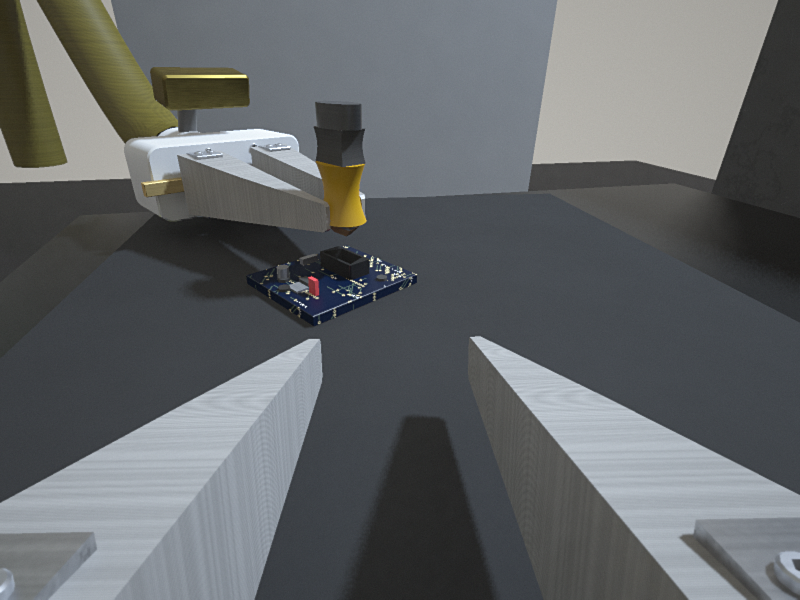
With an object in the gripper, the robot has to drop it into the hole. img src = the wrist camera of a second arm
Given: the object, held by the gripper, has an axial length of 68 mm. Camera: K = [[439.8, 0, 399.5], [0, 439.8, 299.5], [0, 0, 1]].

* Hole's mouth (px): (344, 255)
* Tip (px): (343, 233)
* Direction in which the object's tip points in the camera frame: [-0.02, 0.89, 0.46]
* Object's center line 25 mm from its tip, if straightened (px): (341, 189)
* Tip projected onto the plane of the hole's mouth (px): (344, 255)
